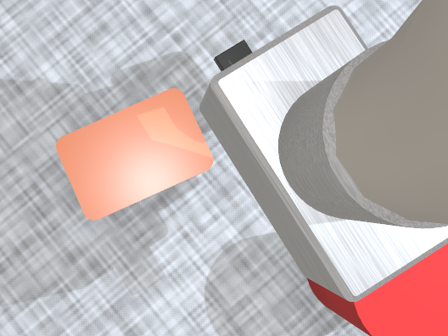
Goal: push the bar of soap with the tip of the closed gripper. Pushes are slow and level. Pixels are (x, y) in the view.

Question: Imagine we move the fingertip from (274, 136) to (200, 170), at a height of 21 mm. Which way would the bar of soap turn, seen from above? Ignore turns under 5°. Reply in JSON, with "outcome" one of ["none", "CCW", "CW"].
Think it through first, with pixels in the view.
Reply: In the view, it goes mostly left.
The center of mass is at (135, 154).
The push's line passes below the center of mass.
Pushing left, below the center of mass, turns it clockwise.
Answer: {"outcome": "CW"}
